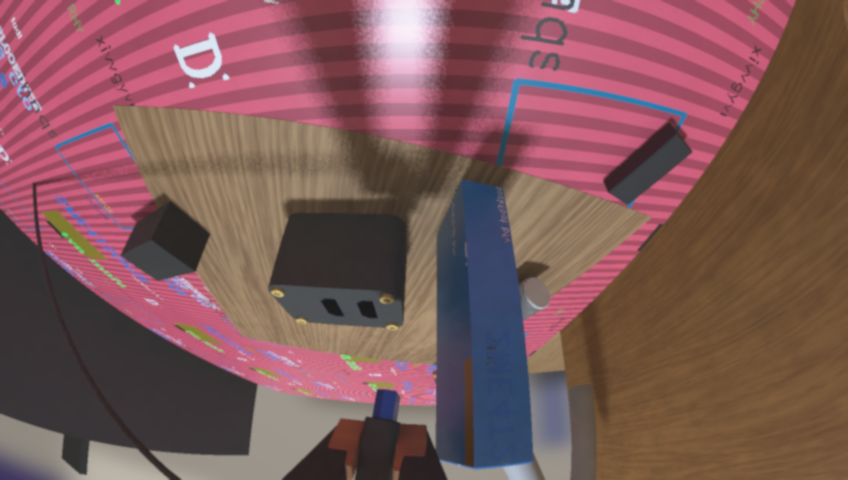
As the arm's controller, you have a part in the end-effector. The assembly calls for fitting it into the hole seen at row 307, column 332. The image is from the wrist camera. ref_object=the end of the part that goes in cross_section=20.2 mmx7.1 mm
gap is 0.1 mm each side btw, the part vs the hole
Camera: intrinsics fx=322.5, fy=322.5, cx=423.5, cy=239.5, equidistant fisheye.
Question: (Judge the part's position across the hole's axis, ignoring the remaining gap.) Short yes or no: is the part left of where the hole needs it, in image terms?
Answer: No
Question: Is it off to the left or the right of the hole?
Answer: right
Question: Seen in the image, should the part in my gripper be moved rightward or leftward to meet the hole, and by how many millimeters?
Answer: Leftward, 26 mm
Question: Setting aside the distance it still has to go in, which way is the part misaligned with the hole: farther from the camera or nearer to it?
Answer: Nearer
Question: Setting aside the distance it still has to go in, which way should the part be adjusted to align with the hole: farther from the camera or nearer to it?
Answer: Farther
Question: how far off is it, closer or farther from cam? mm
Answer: closer, 18 mm
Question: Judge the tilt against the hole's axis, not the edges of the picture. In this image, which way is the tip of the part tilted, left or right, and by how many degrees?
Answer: Right, 6 degrees
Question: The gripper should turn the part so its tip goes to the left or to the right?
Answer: So the tip goes to the left.
